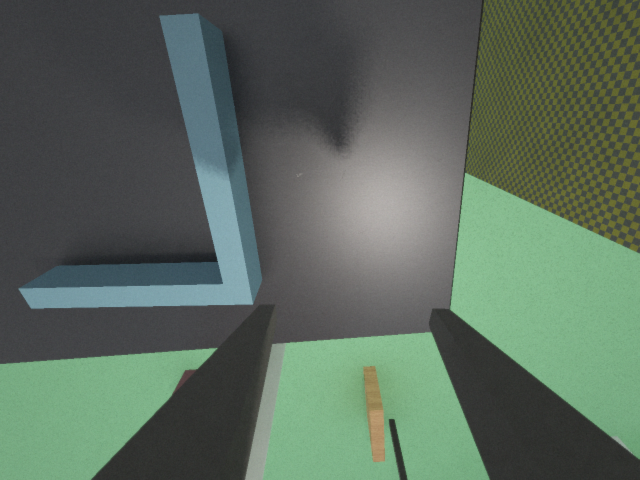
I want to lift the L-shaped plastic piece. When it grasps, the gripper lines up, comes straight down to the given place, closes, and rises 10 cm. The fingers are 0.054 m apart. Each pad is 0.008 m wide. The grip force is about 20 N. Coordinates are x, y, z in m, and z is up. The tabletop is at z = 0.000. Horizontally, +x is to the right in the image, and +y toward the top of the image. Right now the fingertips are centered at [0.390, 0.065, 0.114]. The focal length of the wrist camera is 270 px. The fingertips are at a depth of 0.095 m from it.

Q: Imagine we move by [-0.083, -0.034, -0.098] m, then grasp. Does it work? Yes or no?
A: Yes
